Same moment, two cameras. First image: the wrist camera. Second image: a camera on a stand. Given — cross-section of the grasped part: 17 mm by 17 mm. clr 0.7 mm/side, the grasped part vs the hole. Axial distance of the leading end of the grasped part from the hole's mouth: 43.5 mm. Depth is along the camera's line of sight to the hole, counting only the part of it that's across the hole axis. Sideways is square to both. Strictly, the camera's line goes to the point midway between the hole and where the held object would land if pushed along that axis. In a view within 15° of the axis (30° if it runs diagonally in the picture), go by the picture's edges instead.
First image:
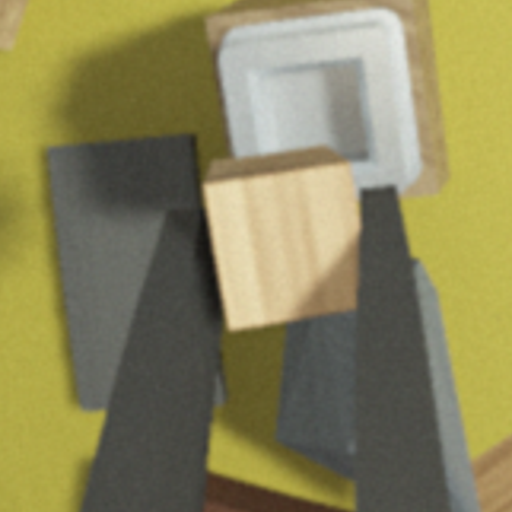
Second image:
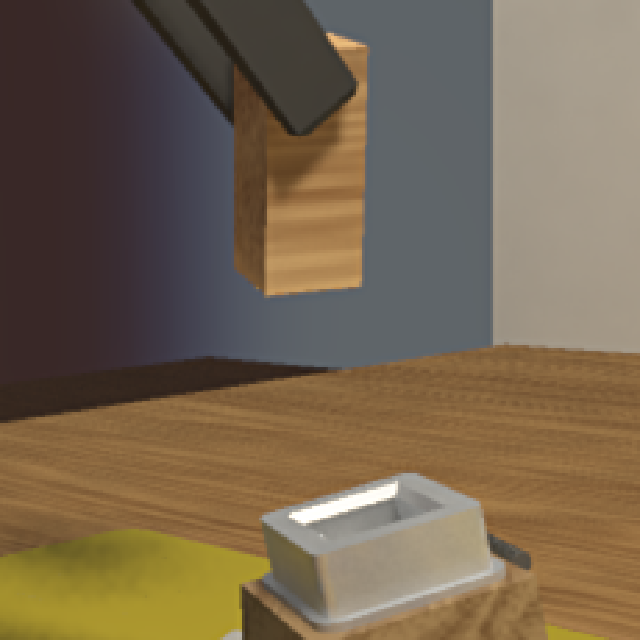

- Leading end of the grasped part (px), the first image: (277, 209)
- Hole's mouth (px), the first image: (312, 121)
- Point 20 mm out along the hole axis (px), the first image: (297, 147)
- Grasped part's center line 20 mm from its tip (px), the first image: (282, 225)
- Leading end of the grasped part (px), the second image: (295, 278)
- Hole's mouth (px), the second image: (366, 510)
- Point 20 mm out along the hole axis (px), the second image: (343, 402)
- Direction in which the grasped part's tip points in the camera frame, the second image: [0.00, 0.95, 0.31]
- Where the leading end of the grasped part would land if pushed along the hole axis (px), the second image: (346, 516)
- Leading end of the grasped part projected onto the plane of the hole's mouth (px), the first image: (315, 141)
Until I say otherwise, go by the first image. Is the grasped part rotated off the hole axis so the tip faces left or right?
Left
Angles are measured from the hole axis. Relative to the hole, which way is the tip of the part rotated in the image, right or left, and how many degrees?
Left, 4 degrees
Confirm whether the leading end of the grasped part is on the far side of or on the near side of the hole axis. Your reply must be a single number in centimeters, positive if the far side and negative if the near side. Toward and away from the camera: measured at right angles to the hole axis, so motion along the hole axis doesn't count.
+0.30
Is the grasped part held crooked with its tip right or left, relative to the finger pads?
Left
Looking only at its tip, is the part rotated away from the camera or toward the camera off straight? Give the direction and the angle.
Away from the camera, 15°
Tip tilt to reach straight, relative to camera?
15° toward the camera.
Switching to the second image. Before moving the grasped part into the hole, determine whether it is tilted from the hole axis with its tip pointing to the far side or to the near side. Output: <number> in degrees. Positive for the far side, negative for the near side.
+9
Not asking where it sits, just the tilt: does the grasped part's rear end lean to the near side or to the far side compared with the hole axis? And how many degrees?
9° to the near side
